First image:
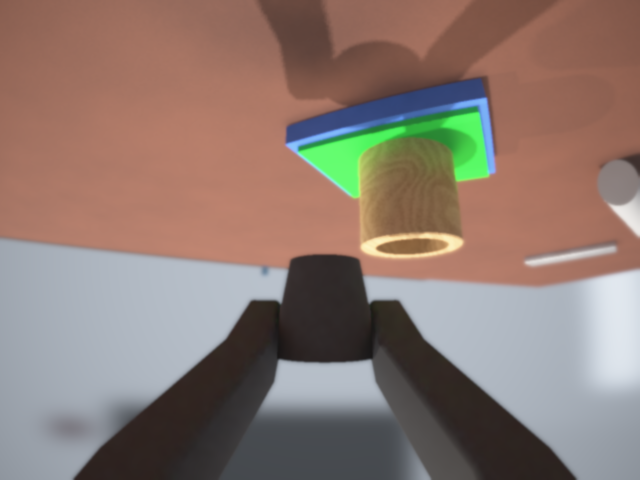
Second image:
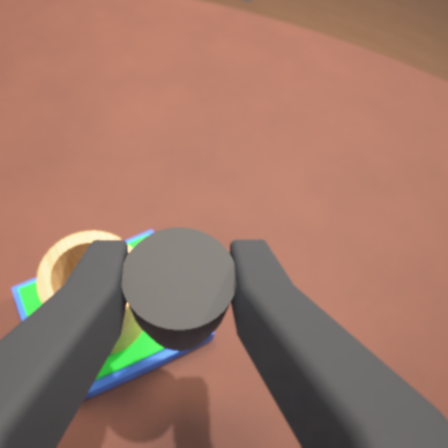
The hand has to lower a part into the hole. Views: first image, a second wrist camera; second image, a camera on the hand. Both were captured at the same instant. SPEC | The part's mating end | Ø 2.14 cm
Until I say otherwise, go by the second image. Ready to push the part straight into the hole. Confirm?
Not yet. Move the part 20.5 mm to the left and 21.9 mm further from the camera. Then push it straight in.
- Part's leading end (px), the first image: (325, 261)
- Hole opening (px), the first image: (412, 247)
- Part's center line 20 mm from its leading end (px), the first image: (325, 344)
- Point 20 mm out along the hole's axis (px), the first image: (415, 315)
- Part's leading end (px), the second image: (178, 318)
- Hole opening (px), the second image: (87, 275)
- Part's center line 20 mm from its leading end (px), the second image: (178, 282)
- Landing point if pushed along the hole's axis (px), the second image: (178, 328)
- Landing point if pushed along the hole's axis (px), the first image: (325, 233)
